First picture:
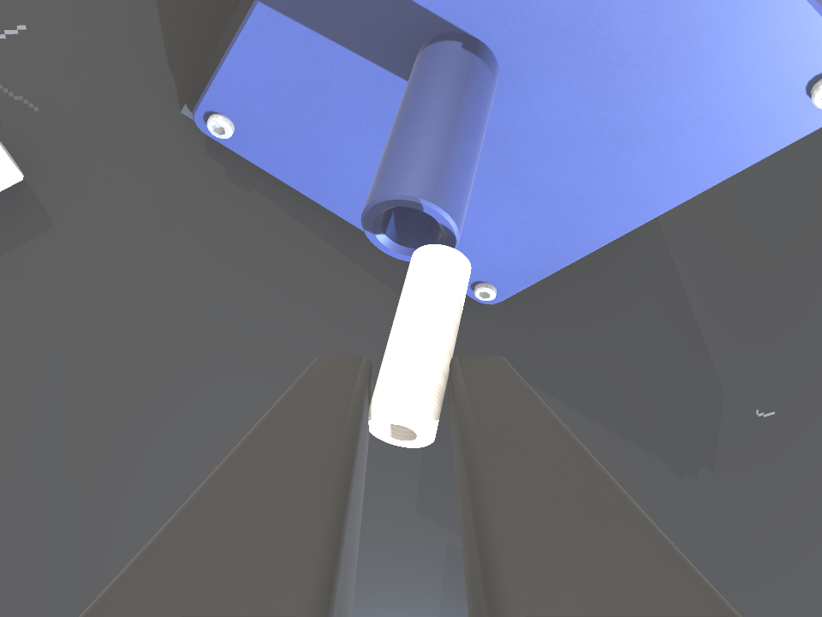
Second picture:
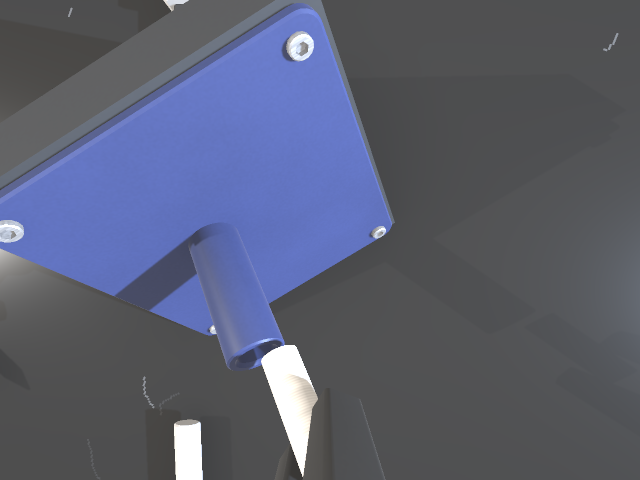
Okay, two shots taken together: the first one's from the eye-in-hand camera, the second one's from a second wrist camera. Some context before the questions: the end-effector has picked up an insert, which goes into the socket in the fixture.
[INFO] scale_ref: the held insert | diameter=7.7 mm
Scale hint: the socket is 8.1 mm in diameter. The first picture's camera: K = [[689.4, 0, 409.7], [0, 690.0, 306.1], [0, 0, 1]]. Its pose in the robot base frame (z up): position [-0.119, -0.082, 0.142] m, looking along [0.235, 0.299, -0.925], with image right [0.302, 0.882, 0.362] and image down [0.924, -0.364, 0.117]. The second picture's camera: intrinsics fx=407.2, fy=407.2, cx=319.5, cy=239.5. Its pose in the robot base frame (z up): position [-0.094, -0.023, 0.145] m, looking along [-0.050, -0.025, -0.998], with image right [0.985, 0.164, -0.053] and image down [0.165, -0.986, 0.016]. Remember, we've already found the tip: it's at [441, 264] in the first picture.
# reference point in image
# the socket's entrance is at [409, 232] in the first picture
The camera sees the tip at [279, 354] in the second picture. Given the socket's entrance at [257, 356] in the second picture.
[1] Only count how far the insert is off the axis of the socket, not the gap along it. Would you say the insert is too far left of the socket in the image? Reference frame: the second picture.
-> No
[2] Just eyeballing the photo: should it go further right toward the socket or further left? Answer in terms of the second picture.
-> It should go further left.
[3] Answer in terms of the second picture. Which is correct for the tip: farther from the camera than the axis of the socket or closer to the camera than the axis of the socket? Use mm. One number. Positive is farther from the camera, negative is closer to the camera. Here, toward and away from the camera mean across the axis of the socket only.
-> -2.8
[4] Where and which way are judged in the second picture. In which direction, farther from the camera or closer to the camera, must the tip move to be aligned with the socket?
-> farther
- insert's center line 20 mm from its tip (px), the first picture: [406, 403]
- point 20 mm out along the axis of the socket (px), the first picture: [369, 367]
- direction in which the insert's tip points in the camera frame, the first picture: [0.22, -0.80, 0.56]
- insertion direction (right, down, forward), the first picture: [0.22, -0.81, 0.54]
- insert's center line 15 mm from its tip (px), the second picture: [307, 426]
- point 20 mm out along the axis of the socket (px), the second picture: [292, 451]
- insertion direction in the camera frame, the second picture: [-0.41, -0.74, 0.53]
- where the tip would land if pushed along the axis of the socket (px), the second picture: [274, 343]
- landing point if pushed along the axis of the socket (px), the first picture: [445, 248]
